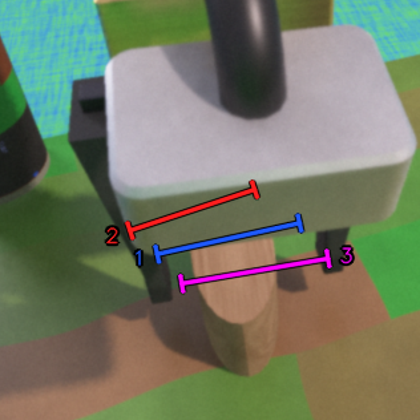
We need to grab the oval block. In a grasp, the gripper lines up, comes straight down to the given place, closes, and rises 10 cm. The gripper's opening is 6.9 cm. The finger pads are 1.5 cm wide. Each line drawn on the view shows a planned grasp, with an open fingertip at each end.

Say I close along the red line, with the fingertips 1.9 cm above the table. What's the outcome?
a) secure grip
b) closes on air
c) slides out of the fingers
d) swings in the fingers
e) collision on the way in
b
